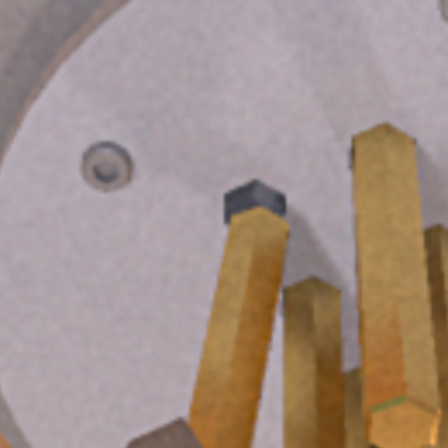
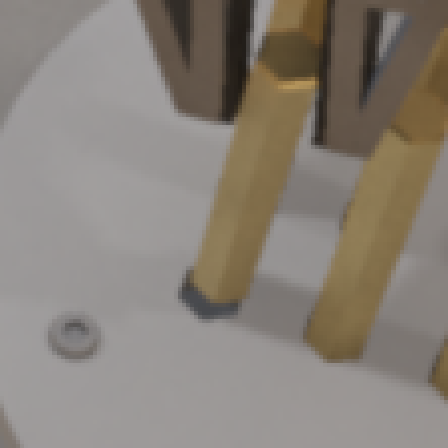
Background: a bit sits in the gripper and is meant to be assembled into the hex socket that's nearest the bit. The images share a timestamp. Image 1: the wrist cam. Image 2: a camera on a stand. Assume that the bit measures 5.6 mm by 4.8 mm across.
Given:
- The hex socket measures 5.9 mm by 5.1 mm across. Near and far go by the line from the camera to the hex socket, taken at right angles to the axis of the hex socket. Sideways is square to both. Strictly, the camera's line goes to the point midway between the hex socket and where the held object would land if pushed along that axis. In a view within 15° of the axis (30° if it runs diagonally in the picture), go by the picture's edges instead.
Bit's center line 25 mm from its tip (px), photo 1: (217, 445)
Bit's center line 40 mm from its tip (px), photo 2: (291, 57)
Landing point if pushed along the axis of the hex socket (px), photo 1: (260, 213)
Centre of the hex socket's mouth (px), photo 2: (211, 292)
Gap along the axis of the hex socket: 0.3 cm
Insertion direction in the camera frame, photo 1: [0.03, -0.72, 0.69]
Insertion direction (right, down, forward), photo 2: [0.00, 0.54, 0.84]
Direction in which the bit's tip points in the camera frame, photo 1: [0.14, -0.75, 0.64]
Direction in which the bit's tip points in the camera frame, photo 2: [0.04, 0.44, 0.90]
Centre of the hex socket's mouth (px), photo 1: (254, 209)
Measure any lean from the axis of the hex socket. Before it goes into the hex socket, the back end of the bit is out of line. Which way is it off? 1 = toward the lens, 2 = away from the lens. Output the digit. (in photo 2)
1
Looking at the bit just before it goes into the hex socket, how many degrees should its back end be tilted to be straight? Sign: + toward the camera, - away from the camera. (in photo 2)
-7.3°
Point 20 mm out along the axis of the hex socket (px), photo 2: (251, 165)
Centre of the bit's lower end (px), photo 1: (260, 231)
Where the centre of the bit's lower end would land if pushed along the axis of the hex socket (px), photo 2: (218, 292)
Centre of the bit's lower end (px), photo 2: (223, 276)
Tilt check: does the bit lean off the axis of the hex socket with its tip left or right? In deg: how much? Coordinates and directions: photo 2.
Right, 0.2 deg
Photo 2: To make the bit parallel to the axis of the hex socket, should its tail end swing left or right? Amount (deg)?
Right, 0.2 deg
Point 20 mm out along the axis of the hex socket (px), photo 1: (251, 362)
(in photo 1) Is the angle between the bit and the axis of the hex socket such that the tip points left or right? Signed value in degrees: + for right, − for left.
6.4
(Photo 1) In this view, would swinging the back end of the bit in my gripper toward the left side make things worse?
Yes
